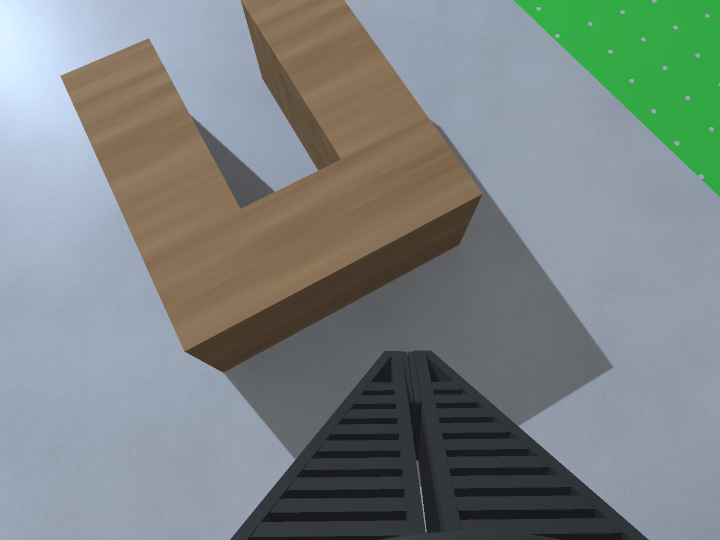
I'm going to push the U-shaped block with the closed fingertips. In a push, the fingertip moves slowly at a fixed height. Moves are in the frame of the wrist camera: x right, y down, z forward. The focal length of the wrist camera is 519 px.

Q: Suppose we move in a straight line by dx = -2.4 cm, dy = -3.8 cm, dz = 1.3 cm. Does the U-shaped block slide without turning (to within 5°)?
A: Yes.

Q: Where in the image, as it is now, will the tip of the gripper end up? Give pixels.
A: [309, 221]

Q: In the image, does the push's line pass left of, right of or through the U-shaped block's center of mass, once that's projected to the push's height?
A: Through it
